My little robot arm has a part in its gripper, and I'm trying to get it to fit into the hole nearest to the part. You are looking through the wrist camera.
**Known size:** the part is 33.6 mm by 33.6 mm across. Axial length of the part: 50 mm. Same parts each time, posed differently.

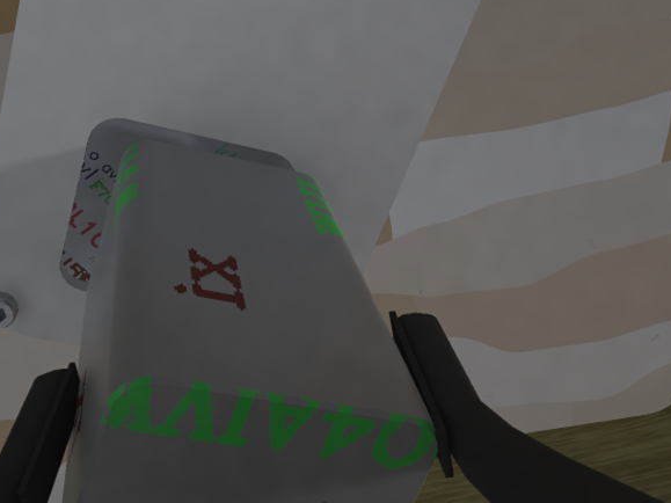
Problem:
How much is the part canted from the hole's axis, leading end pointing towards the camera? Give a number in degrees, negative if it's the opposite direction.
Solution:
-2
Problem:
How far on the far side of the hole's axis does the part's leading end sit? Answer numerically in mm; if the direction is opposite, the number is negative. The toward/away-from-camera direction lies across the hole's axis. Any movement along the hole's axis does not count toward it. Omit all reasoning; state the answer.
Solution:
+1.9
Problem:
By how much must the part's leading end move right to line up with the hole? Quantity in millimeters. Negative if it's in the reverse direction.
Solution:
-4.7
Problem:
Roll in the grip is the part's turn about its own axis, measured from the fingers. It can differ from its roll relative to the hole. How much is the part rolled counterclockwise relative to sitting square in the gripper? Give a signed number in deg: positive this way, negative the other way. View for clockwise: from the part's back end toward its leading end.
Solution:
-28
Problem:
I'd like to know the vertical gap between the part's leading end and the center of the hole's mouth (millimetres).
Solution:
2.6 mm

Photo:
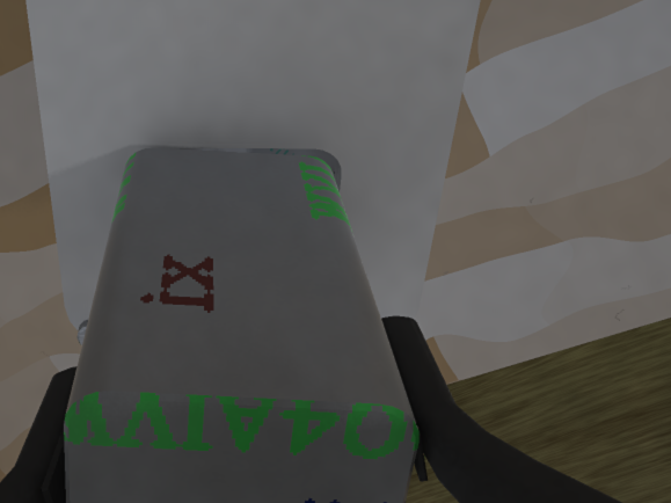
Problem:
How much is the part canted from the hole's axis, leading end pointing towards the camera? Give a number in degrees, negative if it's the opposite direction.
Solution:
-6
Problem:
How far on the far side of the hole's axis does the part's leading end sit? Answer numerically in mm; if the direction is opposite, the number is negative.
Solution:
-2.5
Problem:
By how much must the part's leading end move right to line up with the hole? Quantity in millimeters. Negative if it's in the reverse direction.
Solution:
+2.0
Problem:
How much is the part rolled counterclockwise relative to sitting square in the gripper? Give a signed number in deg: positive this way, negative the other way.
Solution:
-15
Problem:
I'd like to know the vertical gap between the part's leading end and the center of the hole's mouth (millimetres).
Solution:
4.9 mm

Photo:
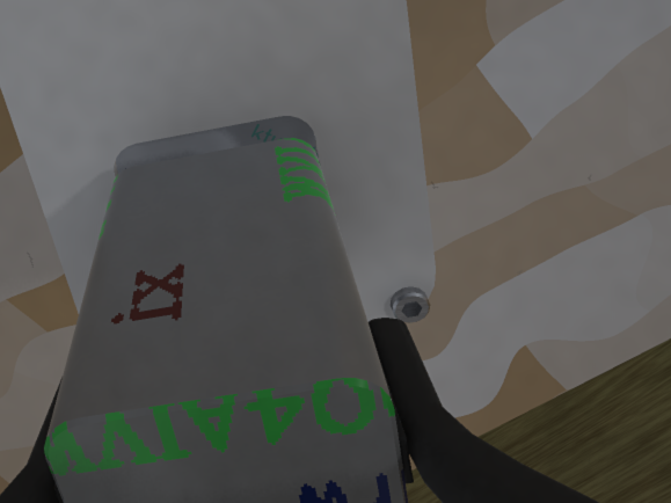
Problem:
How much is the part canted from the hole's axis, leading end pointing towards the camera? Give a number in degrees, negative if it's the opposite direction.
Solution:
0
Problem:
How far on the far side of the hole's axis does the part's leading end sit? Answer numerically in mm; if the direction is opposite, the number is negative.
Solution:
0.0
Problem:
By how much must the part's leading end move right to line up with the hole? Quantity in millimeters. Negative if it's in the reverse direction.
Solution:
0.0
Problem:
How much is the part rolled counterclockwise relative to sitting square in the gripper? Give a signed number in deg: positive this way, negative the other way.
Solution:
0
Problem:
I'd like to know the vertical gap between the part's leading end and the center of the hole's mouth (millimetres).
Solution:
6.6 mm
